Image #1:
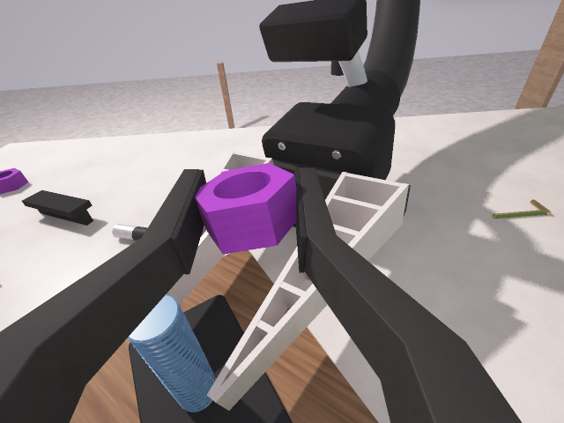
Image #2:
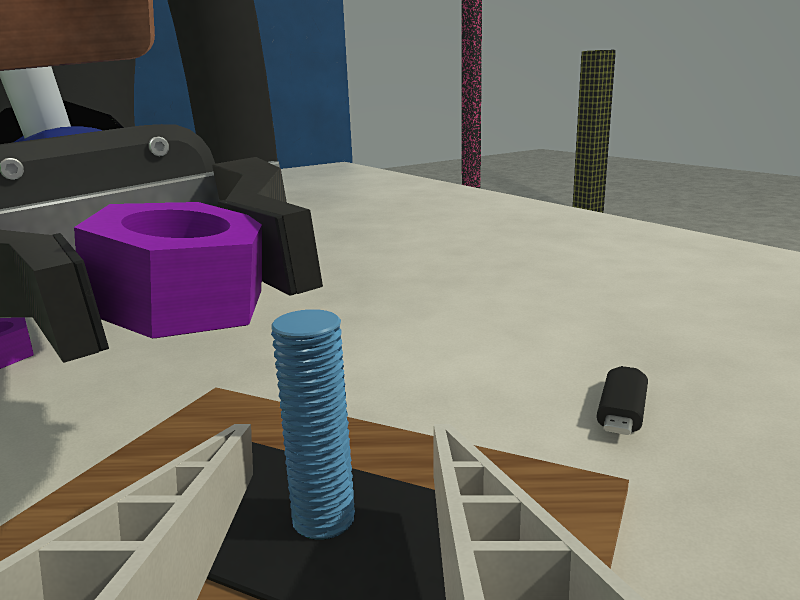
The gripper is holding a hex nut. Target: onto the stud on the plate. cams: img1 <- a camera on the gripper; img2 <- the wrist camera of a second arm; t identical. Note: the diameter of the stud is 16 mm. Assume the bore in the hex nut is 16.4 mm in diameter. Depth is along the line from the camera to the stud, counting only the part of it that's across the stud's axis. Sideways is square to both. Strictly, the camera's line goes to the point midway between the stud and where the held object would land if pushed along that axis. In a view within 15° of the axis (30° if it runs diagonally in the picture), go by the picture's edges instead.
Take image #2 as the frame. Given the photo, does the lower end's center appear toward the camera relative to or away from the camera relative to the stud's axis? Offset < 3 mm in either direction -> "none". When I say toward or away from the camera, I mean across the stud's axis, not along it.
toward
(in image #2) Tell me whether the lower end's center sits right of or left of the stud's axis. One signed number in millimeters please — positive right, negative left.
-23.2
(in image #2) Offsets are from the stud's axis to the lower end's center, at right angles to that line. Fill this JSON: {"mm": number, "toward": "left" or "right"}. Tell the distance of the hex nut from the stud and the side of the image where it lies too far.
{"mm": 23.2, "toward": "left"}
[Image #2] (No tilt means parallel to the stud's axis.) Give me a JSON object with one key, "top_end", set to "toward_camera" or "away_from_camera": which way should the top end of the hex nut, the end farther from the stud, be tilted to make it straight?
{"top_end": "away_from_camera"}
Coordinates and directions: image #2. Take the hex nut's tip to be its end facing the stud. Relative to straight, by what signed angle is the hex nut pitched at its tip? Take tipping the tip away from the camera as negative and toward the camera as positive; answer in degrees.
-4°
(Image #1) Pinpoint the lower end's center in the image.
(253, 223)
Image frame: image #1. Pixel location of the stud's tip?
(151, 316)
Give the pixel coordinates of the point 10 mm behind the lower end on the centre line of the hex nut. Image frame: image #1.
(245, 195)
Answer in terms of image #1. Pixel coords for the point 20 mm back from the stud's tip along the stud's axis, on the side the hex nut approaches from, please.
(122, 270)
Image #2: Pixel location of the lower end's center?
(177, 301)
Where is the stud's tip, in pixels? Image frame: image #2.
(305, 320)
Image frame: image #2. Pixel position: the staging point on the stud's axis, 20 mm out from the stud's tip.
(297, 233)
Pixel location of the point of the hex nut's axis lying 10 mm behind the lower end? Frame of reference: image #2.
(177, 244)
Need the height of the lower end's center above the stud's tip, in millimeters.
16.9
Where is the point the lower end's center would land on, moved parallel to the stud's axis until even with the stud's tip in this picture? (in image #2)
(192, 391)
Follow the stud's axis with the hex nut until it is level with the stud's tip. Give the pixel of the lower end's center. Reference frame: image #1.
(260, 261)
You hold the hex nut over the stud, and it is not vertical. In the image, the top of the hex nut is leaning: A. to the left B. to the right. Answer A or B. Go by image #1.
A
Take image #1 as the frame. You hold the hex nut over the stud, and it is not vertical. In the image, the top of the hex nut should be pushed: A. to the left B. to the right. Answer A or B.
B
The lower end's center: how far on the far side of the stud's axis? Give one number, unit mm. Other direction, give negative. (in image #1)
3.3
